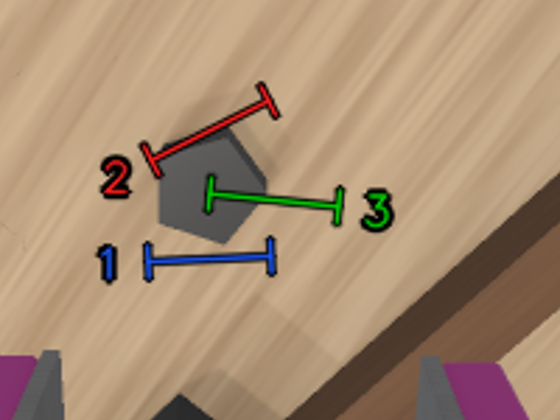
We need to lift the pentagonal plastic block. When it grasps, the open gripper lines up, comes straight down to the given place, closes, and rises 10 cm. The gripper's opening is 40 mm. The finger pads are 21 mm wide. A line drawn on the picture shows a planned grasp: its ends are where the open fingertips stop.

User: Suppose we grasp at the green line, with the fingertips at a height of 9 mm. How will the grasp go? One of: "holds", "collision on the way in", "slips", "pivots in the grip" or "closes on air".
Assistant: collision on the way in
